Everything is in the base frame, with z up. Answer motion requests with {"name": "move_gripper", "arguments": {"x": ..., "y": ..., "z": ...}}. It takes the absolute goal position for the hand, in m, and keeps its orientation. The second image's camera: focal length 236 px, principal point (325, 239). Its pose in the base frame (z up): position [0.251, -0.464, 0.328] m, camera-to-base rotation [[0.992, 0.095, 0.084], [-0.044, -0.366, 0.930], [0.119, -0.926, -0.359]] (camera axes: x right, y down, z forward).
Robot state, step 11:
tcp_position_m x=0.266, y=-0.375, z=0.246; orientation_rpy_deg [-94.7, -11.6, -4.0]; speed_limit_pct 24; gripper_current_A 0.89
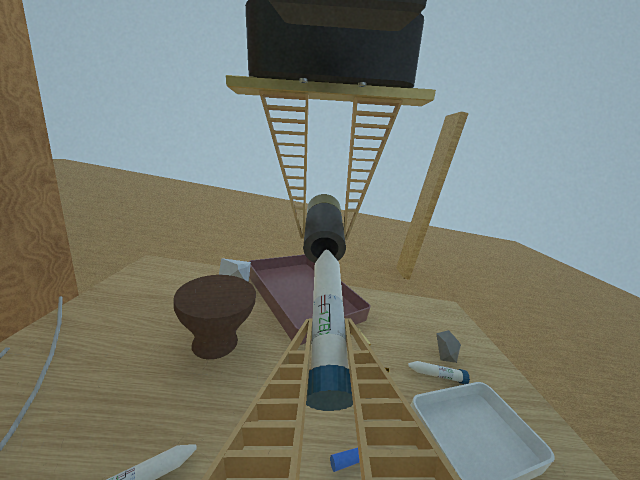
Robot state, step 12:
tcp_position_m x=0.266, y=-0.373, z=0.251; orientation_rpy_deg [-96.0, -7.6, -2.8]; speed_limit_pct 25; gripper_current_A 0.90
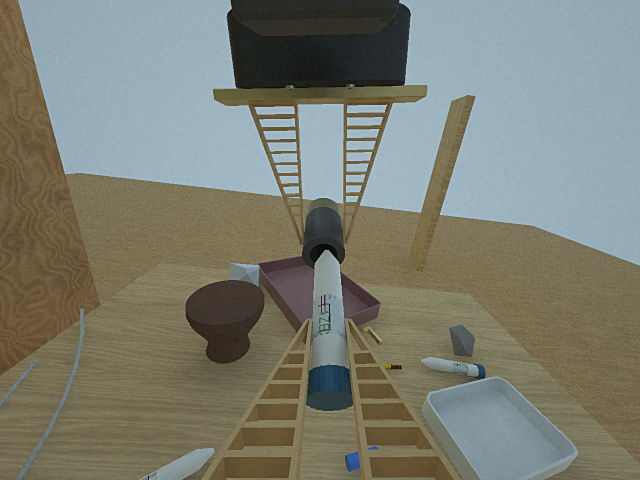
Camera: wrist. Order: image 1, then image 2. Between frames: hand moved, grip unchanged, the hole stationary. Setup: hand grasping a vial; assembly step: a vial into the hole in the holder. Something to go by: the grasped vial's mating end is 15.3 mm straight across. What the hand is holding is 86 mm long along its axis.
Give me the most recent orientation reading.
[-96.0, -7.6, -2.8]
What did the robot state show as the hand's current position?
x=0.266, y=-0.373, z=0.251
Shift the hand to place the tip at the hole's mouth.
{"name": "move_gripper", "arguments": {"x": 0.264, "y": -0.372, "z": 0.248}}
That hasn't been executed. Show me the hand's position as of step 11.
x=0.266, y=-0.375, z=0.246
